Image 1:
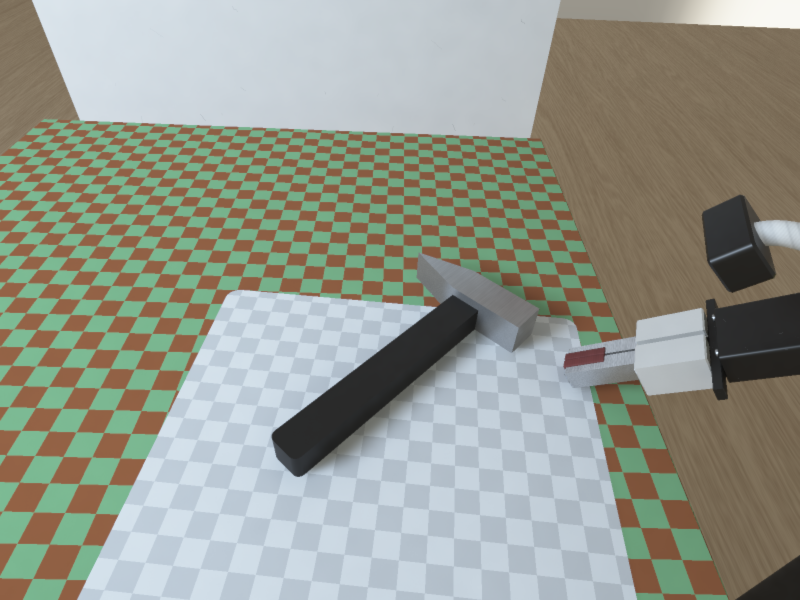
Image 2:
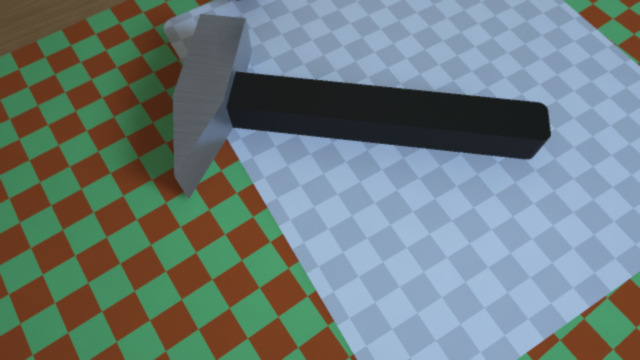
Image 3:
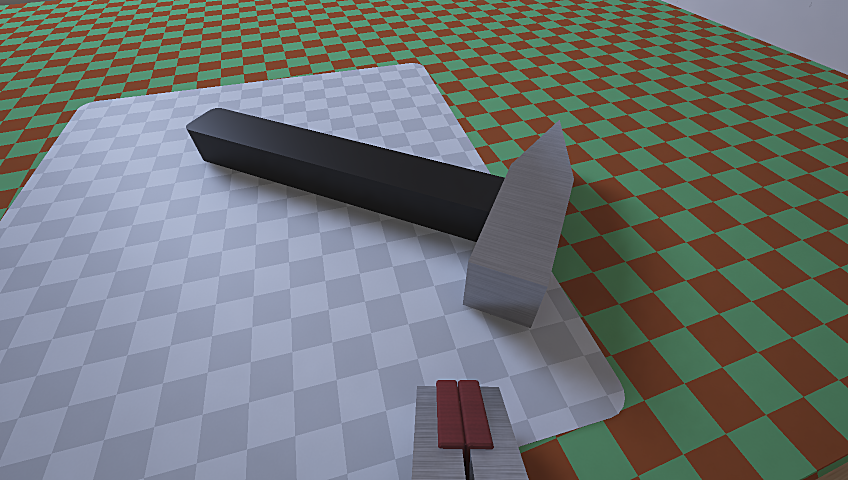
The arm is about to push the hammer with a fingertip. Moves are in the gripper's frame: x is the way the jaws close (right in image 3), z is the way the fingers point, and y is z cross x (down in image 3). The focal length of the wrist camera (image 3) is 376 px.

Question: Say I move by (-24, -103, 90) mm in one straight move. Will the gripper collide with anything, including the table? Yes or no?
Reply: Yes
